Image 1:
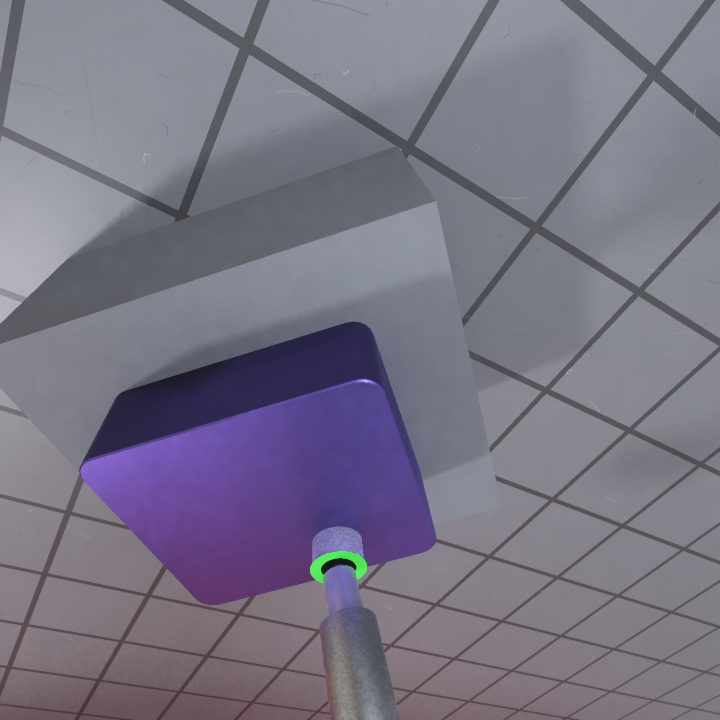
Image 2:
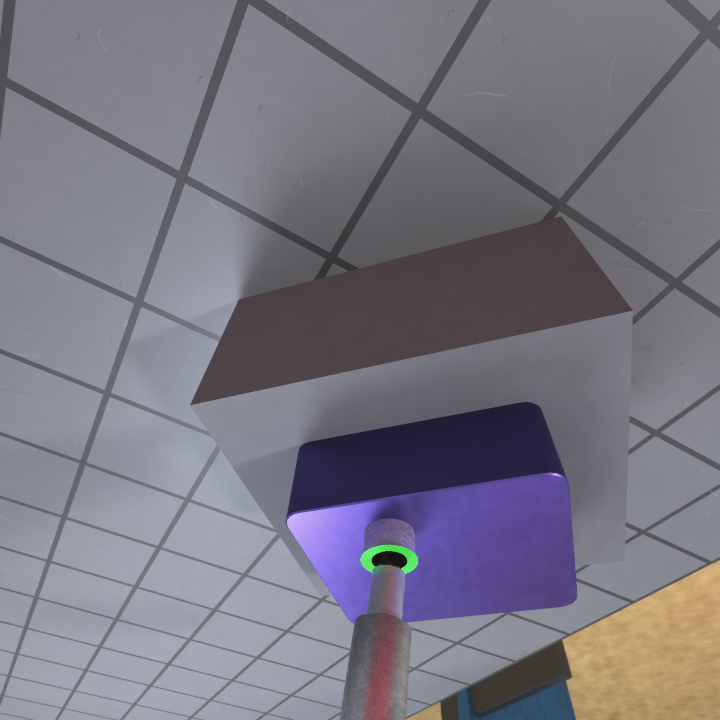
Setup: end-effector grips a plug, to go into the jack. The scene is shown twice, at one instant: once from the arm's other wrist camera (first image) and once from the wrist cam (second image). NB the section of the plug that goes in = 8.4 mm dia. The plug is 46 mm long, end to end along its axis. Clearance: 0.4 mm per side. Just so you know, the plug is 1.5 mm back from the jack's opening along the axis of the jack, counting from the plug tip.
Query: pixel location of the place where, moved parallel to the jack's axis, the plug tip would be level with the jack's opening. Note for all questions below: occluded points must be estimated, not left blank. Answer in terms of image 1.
[338, 566]

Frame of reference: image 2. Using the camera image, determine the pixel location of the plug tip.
[389, 568]

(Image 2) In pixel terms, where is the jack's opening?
[389, 560]

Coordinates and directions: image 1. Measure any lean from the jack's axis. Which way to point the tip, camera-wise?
Toward the camera.

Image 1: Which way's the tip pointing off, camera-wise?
Away from the camera.

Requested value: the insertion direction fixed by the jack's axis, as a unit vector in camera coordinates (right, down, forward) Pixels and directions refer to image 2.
[0.04, -0.61, 0.79]

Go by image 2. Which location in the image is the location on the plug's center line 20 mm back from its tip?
[379, 654]

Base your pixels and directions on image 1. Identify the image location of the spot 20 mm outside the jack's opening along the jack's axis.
[342, 649]

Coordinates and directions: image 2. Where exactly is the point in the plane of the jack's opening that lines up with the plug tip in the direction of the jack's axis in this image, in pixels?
[389, 563]

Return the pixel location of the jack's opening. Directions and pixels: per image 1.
[338, 568]

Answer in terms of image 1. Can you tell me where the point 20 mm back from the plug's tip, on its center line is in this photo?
[352, 651]

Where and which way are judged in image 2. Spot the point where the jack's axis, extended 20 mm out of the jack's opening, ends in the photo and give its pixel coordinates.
[389, 644]

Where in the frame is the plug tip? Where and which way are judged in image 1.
[338, 571]

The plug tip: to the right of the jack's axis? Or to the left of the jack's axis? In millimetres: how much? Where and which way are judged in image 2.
0.0 mm
